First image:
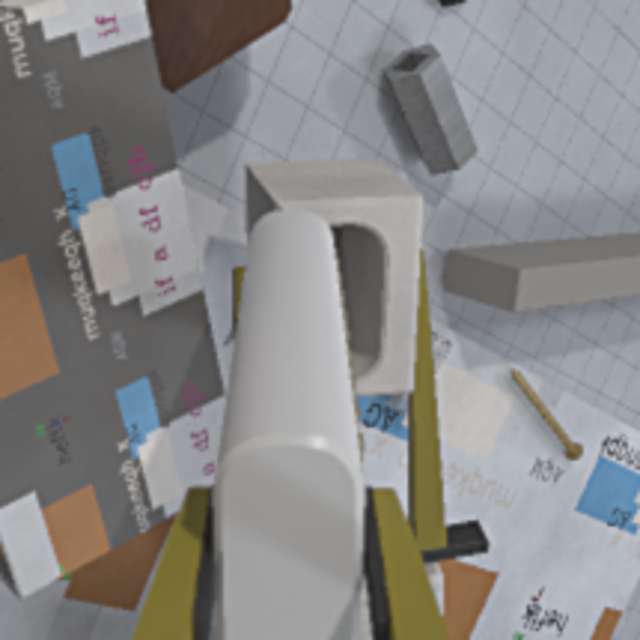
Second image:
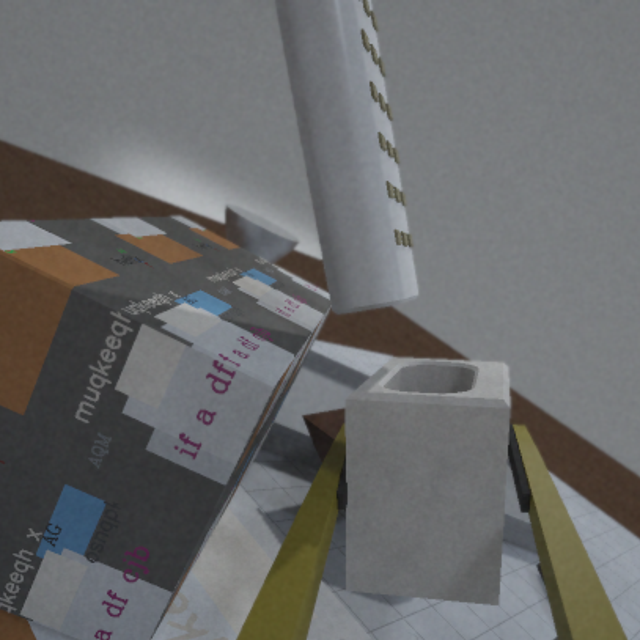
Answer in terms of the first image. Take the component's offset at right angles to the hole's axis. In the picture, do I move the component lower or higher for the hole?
Move it lower in the picture.
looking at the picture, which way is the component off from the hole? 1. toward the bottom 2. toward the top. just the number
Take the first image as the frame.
2
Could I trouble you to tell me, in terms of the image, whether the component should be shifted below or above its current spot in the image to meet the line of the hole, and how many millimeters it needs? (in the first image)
Below, 10.0 mm
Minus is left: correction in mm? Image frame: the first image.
17.0 mm
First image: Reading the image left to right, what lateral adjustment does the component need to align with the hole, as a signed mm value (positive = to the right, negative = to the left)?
+17.0 mm
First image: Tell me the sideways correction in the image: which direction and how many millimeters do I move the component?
Right, 17.0 mm
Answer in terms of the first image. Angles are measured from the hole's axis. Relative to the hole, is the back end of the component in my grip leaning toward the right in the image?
No
